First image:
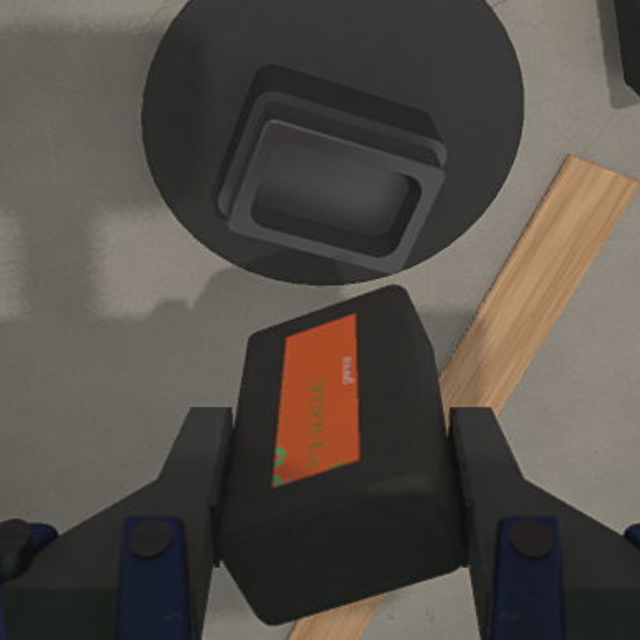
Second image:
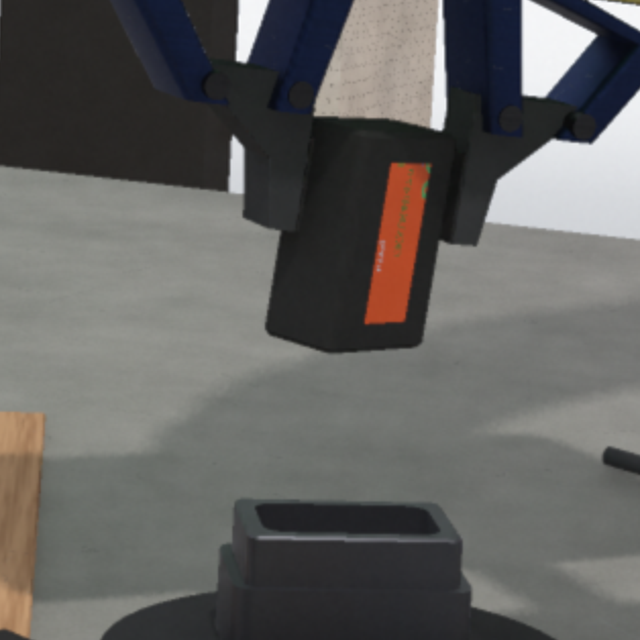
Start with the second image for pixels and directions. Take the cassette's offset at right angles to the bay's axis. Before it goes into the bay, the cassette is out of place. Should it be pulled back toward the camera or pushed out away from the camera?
Pulled back
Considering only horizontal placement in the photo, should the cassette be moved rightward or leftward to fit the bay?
It should be moved rightward.
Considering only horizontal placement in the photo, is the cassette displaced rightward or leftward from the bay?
It's displaced leftward.
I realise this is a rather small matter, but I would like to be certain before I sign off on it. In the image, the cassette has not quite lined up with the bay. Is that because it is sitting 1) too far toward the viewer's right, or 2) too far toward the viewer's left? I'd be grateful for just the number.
2
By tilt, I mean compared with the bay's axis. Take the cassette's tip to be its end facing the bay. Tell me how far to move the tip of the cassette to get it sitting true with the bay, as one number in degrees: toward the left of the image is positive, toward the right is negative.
-5.8°
